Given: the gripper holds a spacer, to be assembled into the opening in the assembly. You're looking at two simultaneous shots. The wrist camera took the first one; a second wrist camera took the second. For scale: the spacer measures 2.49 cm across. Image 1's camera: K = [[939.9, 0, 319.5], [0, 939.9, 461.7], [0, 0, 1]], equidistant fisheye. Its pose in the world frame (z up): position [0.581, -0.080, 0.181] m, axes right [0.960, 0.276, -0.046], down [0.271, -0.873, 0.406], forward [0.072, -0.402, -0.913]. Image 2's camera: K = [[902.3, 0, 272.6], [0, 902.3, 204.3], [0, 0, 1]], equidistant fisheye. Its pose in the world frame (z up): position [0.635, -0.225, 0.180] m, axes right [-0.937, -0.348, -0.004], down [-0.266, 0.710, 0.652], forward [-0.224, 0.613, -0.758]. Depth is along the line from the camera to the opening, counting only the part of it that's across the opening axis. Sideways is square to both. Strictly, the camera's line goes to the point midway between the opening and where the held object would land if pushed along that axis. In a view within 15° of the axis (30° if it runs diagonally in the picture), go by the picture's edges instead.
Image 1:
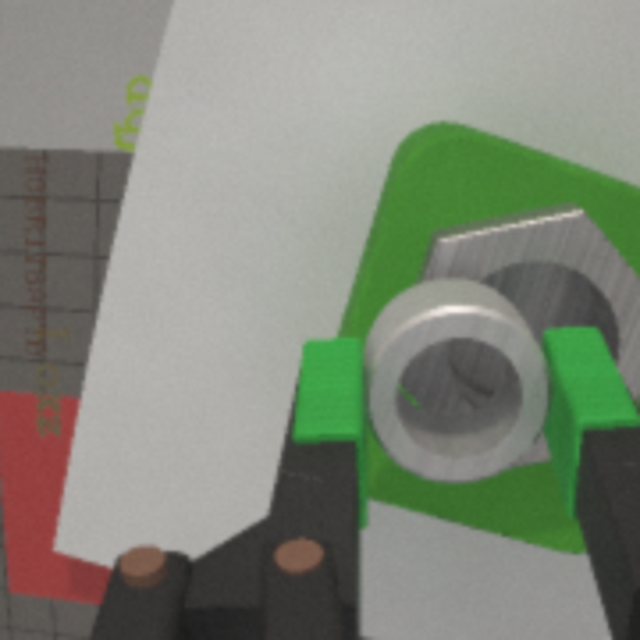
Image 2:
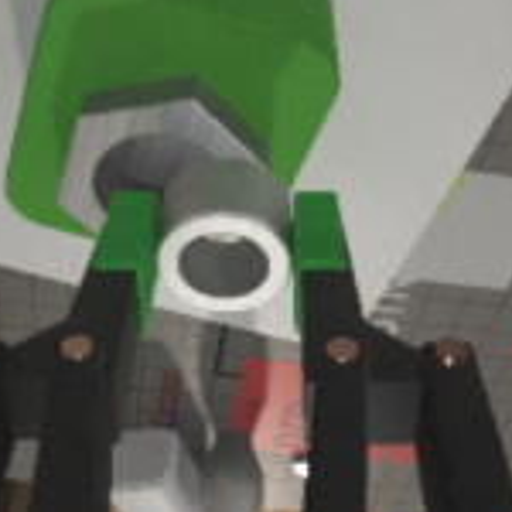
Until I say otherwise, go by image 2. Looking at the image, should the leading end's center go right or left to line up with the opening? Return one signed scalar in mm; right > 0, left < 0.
-13
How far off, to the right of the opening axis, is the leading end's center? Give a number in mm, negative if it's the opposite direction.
13
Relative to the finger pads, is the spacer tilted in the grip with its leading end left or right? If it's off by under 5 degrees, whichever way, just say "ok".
ok
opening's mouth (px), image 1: [534, 347]
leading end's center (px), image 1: [449, 361]
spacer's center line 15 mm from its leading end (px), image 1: [459, 398]
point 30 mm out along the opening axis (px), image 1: [574, 419]
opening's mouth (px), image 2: [159, 188]
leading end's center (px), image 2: [227, 209]
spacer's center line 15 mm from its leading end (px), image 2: [223, 264]
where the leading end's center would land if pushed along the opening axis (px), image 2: [228, 189]
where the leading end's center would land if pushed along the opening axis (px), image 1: [446, 349]
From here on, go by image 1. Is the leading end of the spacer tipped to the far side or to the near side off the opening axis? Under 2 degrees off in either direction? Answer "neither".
neither
